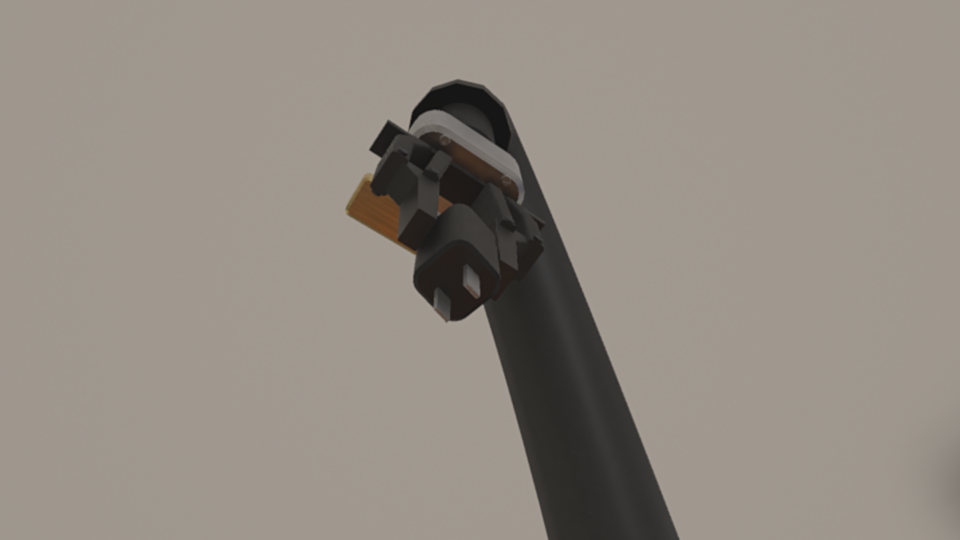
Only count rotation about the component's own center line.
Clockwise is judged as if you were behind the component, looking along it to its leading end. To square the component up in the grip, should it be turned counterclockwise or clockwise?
clockwise
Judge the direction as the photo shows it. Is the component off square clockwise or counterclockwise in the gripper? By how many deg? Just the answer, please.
15.5° clockwise
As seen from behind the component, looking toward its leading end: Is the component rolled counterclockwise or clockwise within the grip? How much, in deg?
15.5° counterclockwise
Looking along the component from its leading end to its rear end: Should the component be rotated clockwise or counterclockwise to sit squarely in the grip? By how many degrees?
15.5° counterclockwise
